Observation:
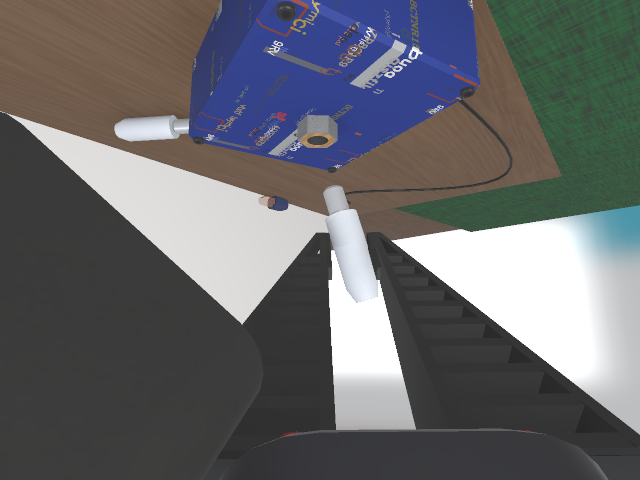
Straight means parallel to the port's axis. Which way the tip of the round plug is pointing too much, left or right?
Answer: It points too much to the left.
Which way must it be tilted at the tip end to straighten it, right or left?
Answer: right
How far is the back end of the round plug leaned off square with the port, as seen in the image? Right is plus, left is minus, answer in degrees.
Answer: 16°
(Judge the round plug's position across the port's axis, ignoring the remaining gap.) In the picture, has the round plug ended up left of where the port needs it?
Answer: No
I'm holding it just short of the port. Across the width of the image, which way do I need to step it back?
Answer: To the left.
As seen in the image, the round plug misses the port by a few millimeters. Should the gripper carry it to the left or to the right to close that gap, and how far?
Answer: To the left, 6.5 mm
